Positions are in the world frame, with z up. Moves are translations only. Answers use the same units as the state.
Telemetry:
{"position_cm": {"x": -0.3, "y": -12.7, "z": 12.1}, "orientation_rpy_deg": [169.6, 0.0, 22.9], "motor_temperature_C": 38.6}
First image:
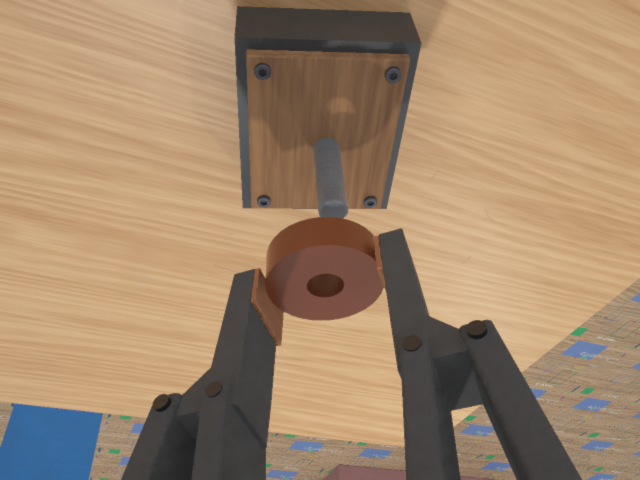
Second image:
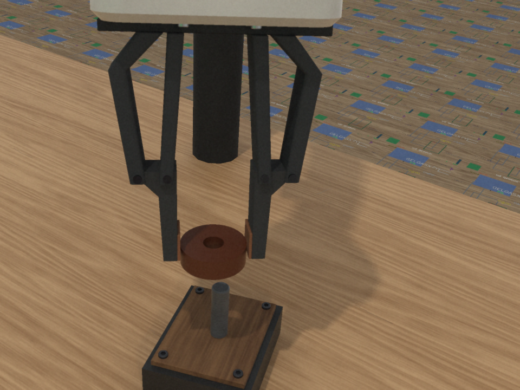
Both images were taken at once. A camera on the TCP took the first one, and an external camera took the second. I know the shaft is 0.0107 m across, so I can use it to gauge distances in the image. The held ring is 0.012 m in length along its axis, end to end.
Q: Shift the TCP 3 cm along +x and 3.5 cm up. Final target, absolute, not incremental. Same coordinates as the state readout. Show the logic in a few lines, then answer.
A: Now at {"x": -0.3, "y": -12.7, "z": 12.1}
Move by {"x": 3.0, "y": 0.0, "z": 3.5}
x: -0.3 + 3.0 = 2.7
y: -12.7 + 0.0 = -12.7
z: 12.1 + 3.5 = 15.6
Final answer: {"x": 2.7, "y": -12.7, "z": 15.6}

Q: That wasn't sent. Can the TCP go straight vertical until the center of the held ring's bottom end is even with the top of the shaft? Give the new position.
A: {"x": -0.3, "y": -12.7, "z": 10.1}
